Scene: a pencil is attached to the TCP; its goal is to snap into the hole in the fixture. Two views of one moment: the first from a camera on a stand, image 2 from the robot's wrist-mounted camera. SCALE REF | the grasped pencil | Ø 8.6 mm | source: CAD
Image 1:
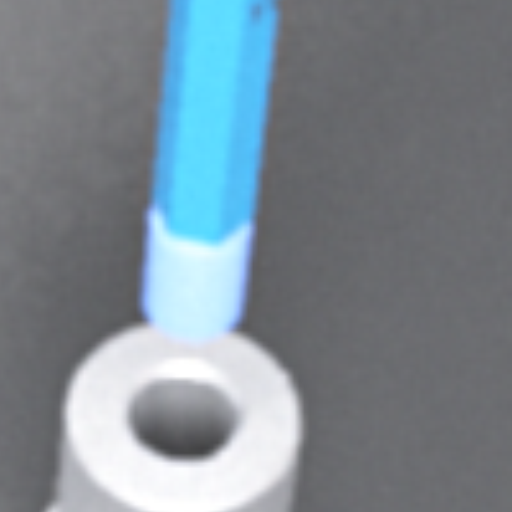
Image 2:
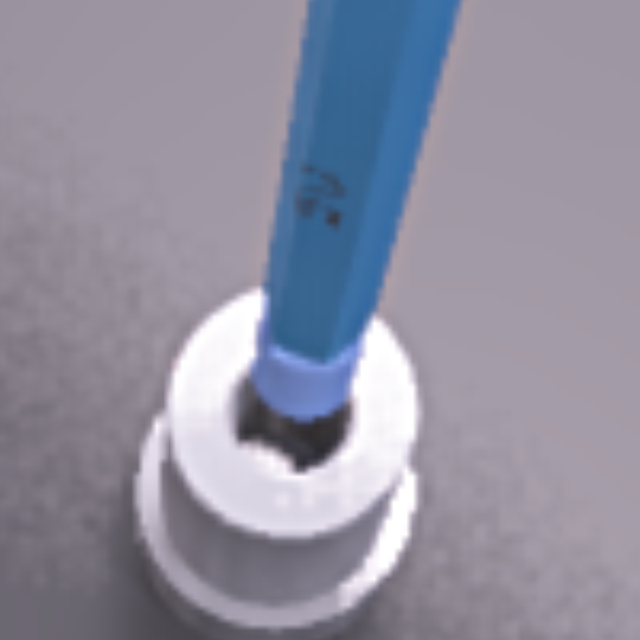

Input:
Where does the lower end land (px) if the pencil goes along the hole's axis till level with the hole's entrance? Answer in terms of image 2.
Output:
(292, 422)
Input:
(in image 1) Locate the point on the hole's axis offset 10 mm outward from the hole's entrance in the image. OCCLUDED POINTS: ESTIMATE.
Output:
(190, 346)
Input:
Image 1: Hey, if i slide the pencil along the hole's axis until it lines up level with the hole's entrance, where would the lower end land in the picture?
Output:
(181, 406)
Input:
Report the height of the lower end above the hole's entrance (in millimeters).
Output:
14.6 mm
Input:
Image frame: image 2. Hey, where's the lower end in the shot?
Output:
(304, 368)
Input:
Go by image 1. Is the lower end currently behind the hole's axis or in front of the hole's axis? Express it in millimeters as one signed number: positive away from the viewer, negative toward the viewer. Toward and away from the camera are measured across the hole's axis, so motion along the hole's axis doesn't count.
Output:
0.8
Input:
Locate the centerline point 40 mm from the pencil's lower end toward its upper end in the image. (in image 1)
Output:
(223, 8)
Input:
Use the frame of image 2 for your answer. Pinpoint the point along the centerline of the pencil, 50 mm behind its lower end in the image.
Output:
(358, 117)
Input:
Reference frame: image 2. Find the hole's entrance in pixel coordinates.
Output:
(291, 412)
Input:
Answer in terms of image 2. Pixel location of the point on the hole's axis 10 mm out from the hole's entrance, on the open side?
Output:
(299, 375)
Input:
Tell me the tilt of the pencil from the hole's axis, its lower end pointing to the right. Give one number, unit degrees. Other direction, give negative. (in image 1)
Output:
0
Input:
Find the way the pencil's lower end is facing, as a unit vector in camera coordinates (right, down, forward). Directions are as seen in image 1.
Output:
[0.01, 0.61, 0.80]
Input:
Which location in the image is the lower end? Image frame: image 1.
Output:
(192, 308)
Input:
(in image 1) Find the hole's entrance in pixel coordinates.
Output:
(183, 413)
